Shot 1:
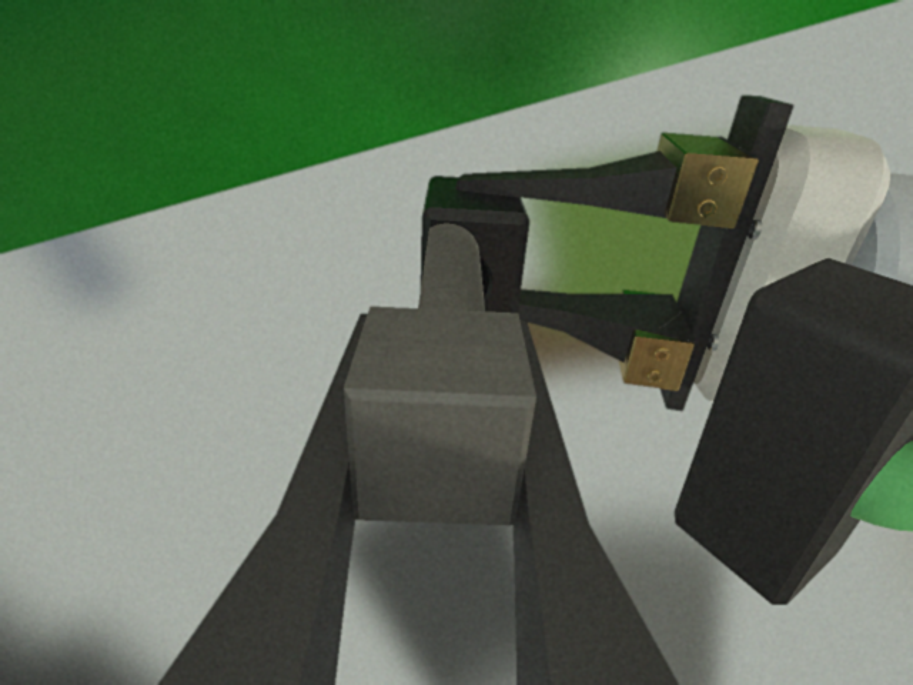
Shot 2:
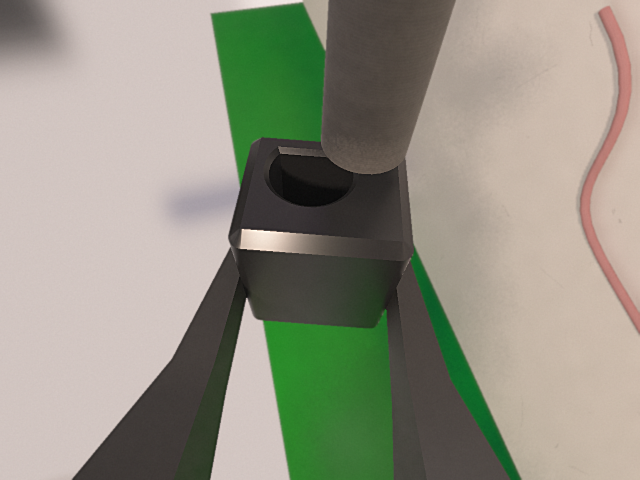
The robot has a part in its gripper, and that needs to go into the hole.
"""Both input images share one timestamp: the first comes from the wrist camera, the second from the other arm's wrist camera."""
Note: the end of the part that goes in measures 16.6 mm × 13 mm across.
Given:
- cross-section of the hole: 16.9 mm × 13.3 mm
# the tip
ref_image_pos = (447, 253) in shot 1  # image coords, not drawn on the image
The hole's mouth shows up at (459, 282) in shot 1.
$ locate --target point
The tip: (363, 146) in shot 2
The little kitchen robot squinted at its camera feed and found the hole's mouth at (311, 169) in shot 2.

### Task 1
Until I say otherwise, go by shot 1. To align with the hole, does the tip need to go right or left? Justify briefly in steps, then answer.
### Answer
Tip at (447, 253), hole at (459, 282)
Gap along the axis ≈ 3.8 mm
Pushed straight in, it lands at (447, 248)
Its miss has a component of 12.2 px left
Scale that way ≈ 3.7 px/mm
Offset = 12.2 / 3.7 = 3.3 mm
Final answer: right
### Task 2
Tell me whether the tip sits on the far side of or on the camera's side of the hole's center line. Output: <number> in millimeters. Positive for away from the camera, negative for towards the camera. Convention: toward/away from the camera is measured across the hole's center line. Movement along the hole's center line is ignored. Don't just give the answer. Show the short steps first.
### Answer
Shot 1: tip at (447, 253), hole at (459, 282)
Shot 2: tip at (363, 146), hole at (311, 169)
Let g be the gap along the axis, d the offset away from shot 1's camera, and s the offset to the right in shot 1
s ≈ -3.3 mm
In shot 1 it looks -7.5 mm out along the axis: 0.41 g + 0.91 d + 0.03 s = -7.5
In shot 2 it looks 4.8 mm out along the axis: 0.7 g + 0.02 d - 0.71 s = 4.8
Solving: g = 3.8 mm, d = -9.8 mm
Final answer: -9.8
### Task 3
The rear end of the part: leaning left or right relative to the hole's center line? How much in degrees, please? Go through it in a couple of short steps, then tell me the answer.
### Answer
Tip at (447, 253)
50 mm back along its center line: (442, 359)
If it were straight, that would be at (442, 359)
The difference has a component of 0.0 px left
At about 5.72 px/mm, that's 0.0 / 5.72 = 0.0 mm
Its rear end leans asin(0.0 / 50) = 0° that way
Final answer: 0°
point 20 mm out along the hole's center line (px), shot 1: (459, 317)
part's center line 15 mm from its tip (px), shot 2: (376, 73)
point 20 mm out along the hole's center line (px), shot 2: (314, 74)
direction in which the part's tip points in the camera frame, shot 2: [-0.05, 0.55, 0.84]
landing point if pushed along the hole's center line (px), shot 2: (360, 160)
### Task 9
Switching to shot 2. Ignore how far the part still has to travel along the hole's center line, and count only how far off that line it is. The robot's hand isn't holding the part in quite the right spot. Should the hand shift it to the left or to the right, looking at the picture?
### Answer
It should shift it to the left.
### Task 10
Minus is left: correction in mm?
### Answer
-9.6 mm
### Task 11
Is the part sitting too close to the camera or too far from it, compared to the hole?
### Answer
Too far
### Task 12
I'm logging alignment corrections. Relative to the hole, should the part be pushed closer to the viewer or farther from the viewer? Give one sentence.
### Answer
It should be pushed closer to the viewer.
